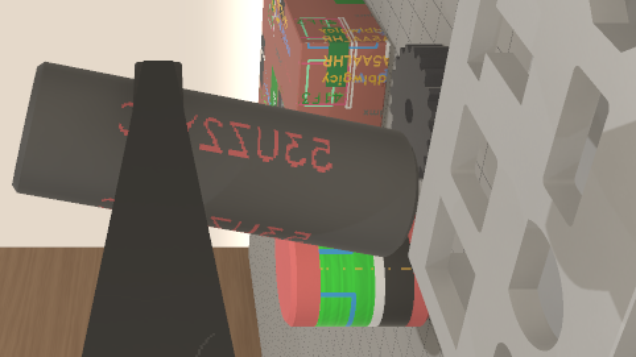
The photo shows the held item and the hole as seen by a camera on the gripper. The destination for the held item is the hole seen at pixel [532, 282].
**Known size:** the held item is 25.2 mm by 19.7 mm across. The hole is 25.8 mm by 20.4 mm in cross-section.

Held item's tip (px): (392, 192)
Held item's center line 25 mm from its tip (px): (273, 170)
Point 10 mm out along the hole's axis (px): (484, 282)
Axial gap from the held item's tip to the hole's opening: 30.6 mm
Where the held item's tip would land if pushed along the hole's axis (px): (544, 192)
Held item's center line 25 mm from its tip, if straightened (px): (267, 192)
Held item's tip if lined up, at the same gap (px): (384, 282)
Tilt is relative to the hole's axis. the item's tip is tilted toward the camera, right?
no
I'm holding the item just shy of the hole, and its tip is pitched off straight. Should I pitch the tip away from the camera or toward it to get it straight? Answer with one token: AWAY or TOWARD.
TOWARD
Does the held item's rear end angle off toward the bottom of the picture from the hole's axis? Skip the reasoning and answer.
No
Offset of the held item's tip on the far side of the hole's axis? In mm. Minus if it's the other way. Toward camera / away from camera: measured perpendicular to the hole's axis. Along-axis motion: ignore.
-11.2
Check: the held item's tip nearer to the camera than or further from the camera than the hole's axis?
Nearer
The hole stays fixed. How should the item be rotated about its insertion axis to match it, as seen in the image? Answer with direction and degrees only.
counterclockwise 3 degrees
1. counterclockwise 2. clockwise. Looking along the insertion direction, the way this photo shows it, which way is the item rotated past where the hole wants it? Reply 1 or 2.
2
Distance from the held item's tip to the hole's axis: 20.8 mm
